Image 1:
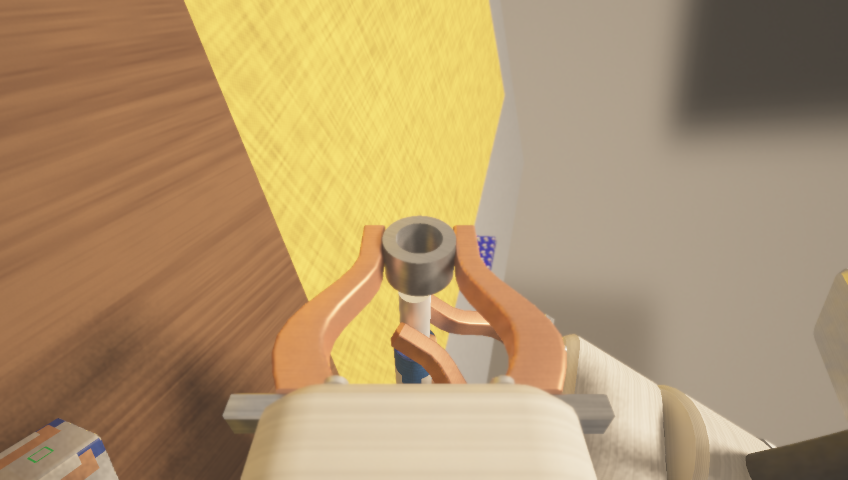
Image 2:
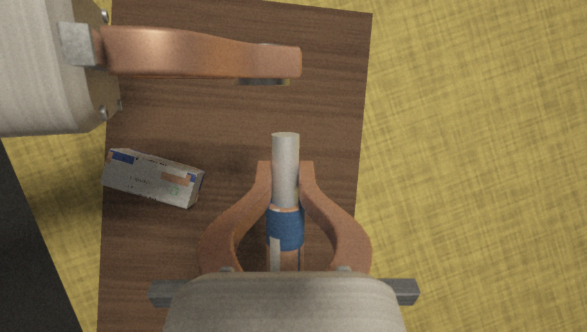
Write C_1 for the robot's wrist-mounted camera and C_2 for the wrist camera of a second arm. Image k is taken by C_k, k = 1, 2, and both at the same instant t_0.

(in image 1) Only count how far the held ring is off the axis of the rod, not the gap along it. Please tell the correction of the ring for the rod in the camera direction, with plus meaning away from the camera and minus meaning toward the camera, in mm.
+12.0 mm
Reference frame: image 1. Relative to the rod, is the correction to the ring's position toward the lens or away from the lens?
Away from the lens
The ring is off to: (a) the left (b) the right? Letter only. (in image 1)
b
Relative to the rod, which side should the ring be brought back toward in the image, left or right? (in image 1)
Left
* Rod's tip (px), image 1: (414, 290)
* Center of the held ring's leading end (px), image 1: (419, 271)
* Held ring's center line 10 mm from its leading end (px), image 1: (419, 250)
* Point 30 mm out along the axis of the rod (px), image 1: (414, 236)
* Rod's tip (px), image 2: (285, 134)
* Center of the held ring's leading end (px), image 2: (262, 85)
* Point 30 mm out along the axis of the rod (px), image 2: (285, 71)
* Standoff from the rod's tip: 23.5 mm
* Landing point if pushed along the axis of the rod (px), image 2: (263, 136)
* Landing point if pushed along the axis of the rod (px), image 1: (419, 312)
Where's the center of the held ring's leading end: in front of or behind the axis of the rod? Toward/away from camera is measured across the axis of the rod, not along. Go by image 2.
In front
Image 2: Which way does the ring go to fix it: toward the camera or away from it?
Away from the camera, 6.1 mm.
